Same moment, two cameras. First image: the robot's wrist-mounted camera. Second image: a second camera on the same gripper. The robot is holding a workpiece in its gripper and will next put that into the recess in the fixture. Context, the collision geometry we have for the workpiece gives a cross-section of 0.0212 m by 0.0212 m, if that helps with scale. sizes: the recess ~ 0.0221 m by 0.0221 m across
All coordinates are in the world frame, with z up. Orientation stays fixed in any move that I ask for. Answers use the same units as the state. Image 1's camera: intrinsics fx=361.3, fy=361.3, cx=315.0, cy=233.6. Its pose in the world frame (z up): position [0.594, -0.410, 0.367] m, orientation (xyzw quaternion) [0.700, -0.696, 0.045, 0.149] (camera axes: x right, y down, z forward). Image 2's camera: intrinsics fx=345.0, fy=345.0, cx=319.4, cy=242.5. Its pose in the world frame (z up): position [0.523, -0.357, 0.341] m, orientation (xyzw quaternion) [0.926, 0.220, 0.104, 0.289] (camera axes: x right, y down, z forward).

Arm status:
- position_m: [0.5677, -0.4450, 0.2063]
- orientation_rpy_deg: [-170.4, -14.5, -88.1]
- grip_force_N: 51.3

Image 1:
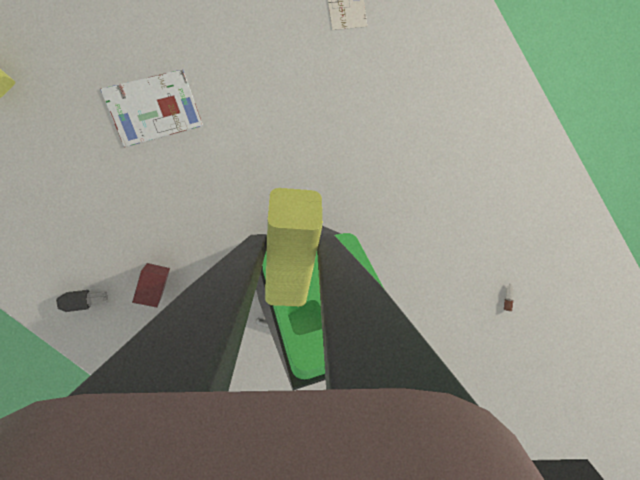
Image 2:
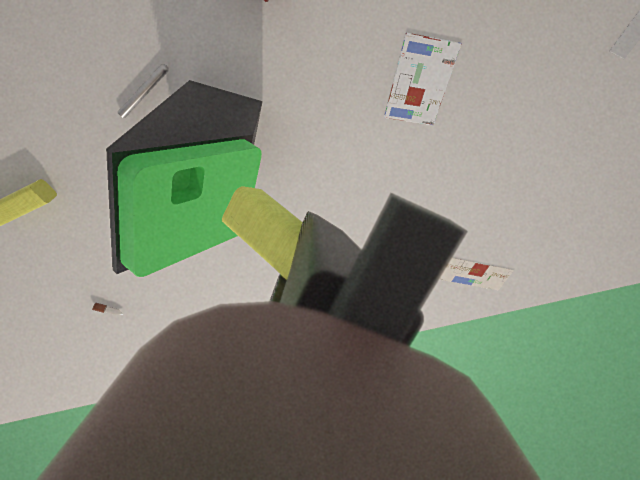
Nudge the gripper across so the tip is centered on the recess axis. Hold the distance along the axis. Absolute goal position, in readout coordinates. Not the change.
[0.5730, -0.4578, 0.2029]
